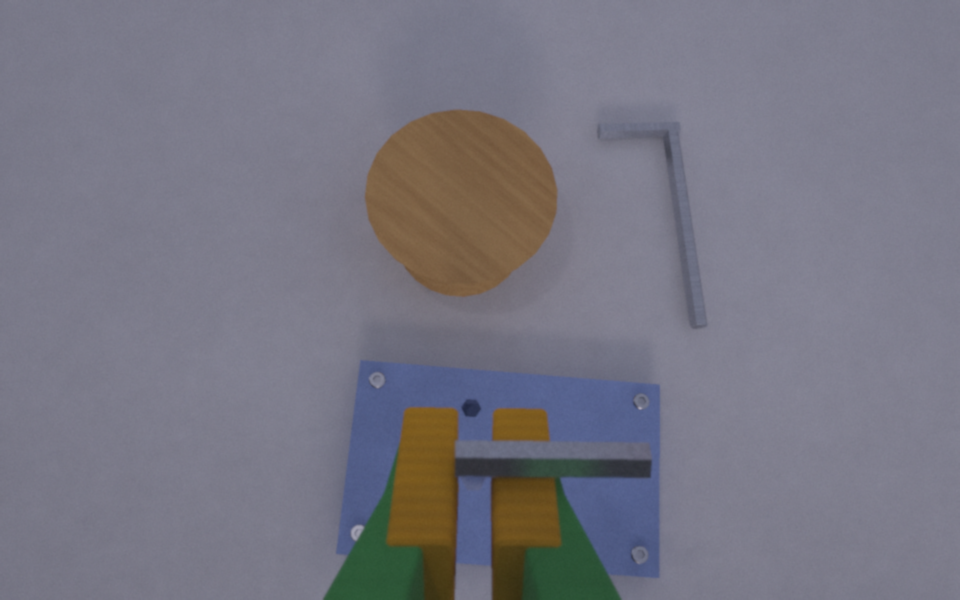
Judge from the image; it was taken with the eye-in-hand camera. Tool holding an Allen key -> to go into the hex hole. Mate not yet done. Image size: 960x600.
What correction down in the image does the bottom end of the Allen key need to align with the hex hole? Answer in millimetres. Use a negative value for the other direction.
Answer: -24
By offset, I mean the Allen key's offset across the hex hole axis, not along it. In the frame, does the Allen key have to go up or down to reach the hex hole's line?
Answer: It has to go up in the frame.
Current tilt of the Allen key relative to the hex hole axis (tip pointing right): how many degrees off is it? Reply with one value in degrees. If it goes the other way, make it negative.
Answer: 2
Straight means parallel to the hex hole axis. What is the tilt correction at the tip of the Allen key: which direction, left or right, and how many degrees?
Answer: Left, 2°
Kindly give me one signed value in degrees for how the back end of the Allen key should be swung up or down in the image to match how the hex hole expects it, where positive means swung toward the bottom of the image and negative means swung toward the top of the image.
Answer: -4°
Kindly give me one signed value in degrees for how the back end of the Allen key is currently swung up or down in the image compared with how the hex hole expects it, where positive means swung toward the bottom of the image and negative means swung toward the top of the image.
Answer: +4°
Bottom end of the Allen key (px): (473, 479)
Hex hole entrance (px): (471, 408)
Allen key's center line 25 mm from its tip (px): (474, 473)
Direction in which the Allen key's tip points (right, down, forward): [-0.02, 0.25, 0.97]
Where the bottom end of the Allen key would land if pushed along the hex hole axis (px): (468, 497)
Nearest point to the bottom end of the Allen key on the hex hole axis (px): (477, 370)
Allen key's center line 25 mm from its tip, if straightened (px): (478, 464)
